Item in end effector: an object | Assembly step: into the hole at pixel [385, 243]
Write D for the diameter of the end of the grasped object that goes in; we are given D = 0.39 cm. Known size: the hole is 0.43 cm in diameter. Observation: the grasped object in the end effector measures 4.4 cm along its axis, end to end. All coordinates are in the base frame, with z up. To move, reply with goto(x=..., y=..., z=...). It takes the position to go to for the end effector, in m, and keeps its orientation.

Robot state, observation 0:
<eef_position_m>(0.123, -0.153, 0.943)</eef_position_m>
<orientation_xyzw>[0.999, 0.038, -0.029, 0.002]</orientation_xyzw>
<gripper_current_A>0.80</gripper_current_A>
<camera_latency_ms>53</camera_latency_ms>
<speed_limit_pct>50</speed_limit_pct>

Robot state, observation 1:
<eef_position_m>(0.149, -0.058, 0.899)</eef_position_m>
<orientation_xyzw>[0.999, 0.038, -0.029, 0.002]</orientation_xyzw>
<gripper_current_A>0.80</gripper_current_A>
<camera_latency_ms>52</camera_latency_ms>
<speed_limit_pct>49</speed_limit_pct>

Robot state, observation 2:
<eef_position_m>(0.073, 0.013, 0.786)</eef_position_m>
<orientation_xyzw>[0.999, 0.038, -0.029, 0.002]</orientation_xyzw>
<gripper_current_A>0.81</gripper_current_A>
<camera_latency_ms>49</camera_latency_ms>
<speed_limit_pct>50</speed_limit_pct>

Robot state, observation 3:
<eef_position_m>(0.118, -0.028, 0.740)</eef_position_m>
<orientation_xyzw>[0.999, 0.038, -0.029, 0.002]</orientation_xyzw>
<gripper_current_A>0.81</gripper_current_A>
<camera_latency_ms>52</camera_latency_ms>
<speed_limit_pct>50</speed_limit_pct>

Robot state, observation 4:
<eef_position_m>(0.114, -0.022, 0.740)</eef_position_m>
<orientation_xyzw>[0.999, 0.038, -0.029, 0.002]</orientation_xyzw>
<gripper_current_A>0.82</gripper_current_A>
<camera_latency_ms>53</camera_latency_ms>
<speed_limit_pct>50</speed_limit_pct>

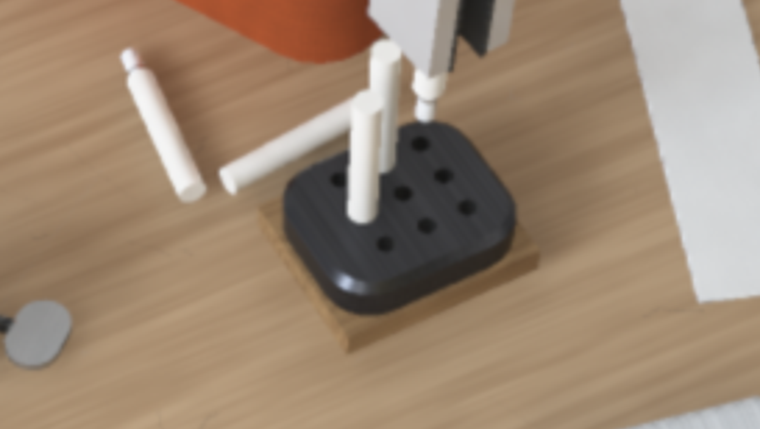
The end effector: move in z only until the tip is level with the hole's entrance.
goto(x=0.114, y=-0.022, z=0.699)
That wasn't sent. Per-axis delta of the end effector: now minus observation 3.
(-0.004, 0.006, 0.000)
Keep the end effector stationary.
goto(x=0.114, y=-0.022, z=0.740)
